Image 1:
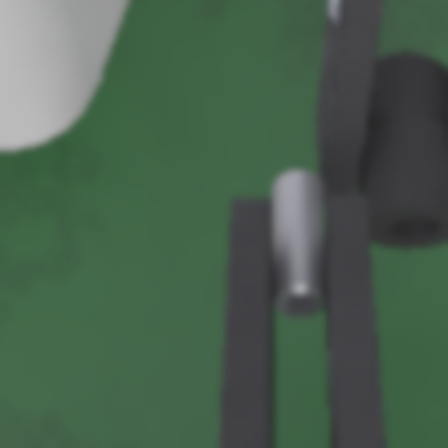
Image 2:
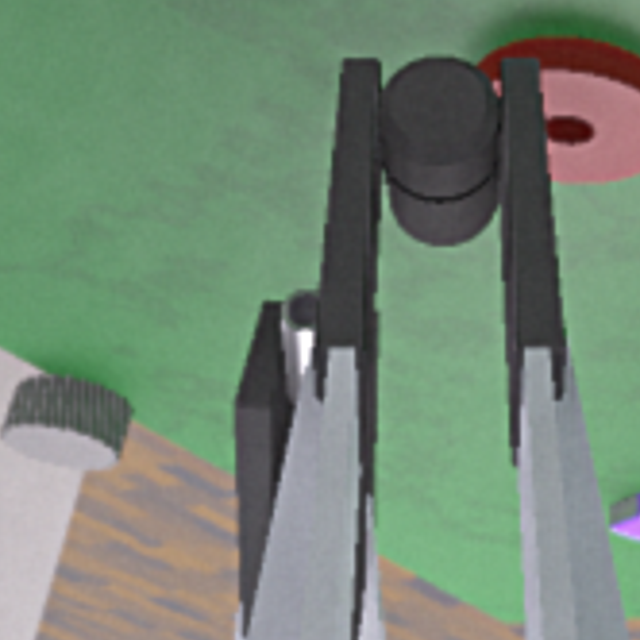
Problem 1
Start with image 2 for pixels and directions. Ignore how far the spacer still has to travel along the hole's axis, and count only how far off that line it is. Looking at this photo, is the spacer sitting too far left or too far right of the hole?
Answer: It's sitting too far left.
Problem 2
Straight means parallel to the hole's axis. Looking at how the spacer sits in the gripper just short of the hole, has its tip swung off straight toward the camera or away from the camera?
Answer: Its tip has swung 13° away from the camera.
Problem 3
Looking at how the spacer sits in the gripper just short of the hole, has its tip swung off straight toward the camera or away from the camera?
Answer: Its tip has swung 13° away from the camera.
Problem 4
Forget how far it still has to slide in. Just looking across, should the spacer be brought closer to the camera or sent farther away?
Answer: farther away
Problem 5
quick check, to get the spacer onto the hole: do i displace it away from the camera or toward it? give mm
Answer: away from the camera, 11.1 mm
